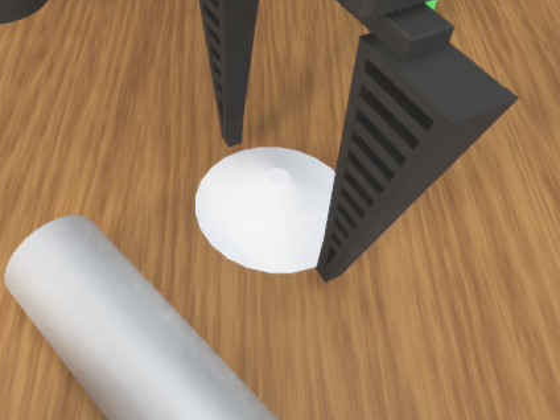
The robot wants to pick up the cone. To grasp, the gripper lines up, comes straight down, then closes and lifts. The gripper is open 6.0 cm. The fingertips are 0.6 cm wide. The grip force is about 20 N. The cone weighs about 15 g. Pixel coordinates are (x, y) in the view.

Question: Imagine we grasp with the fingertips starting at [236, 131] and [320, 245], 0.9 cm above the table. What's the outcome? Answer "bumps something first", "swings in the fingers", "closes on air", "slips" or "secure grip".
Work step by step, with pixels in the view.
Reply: Way in: clear.
The fingers overlap it by 0.7 cm from their tips.
They meet a corner or a slope.
That's too steep for friction to hold.
Answer: slips
